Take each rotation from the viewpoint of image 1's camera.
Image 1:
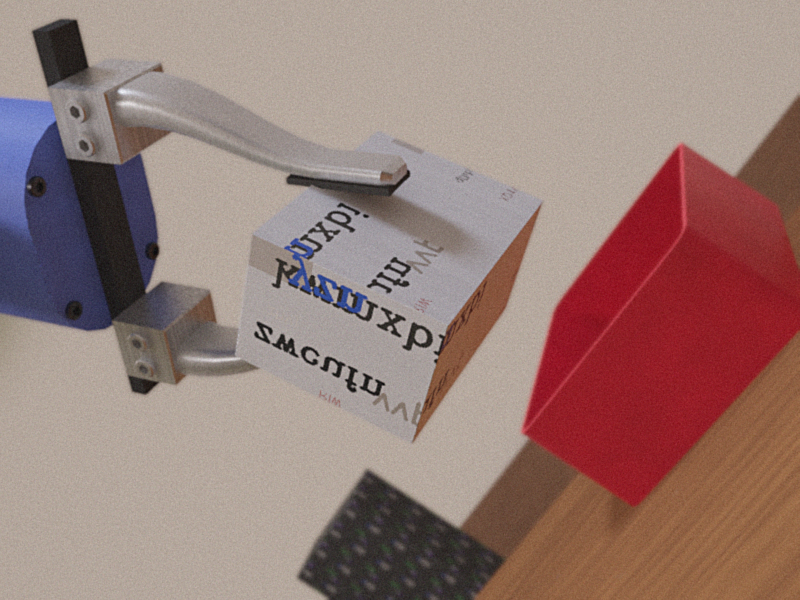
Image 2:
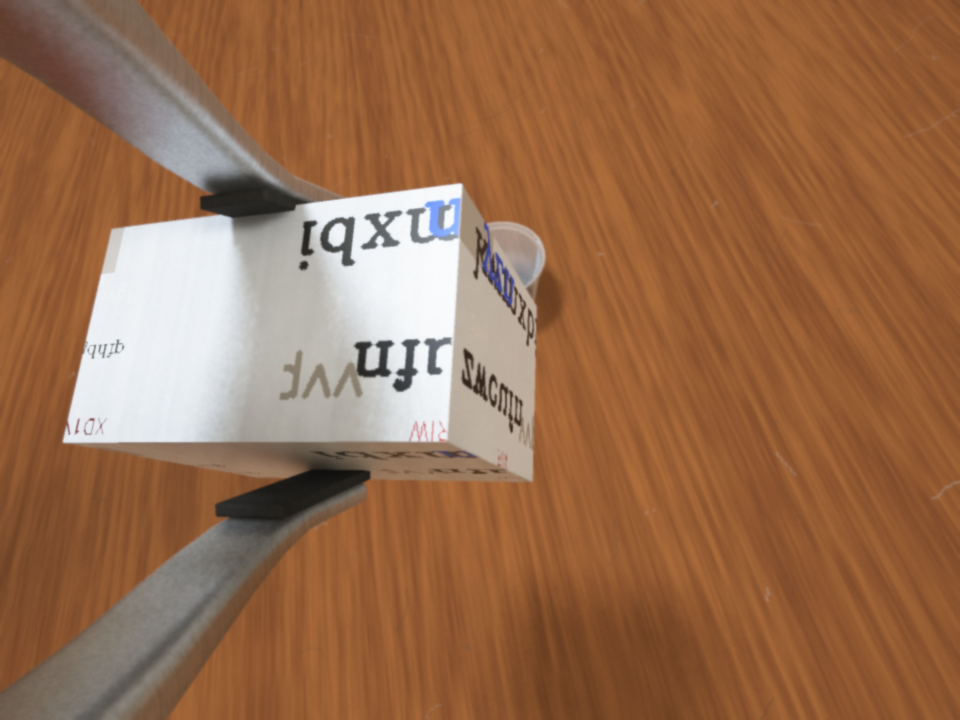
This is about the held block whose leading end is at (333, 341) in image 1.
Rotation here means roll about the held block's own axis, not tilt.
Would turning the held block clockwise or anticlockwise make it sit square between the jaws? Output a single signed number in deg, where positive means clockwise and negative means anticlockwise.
-18

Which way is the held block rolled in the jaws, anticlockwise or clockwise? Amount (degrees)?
18° clockwise
